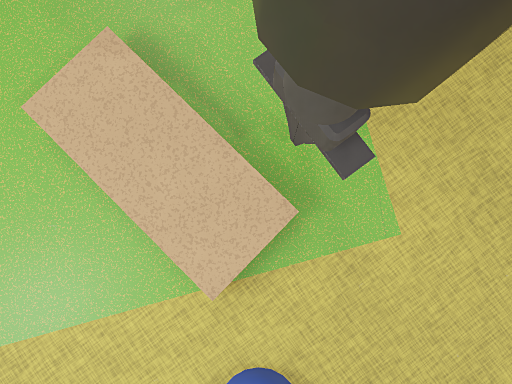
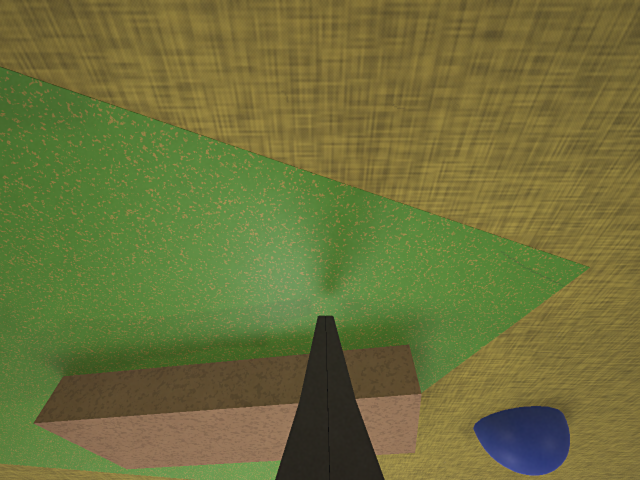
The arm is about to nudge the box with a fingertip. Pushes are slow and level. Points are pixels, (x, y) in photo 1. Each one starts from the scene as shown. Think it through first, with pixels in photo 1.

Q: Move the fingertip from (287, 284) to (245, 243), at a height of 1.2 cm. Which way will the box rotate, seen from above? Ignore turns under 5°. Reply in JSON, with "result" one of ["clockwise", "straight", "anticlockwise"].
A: Center of mass: (162, 161)
The line of the push goes through the center of mass.
That leaves almost no lever to turn it.
Answer: {"result": "straight"}

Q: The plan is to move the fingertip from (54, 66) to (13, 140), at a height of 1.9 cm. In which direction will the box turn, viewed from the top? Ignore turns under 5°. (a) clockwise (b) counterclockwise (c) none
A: Center of mass: (162, 161)
Looking along the push, its line passes 11.3 cm right of the center of mass.
Pushing on the right turns it counterclockwise.
Answer: b

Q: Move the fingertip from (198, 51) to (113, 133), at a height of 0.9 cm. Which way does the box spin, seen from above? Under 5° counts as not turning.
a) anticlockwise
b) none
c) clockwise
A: Center of mass: (162, 161)
Looking along the push, its line passes 4.7 cm right of the center of mass.
Pushing on the right turns it counterclockwise.
Answer: a
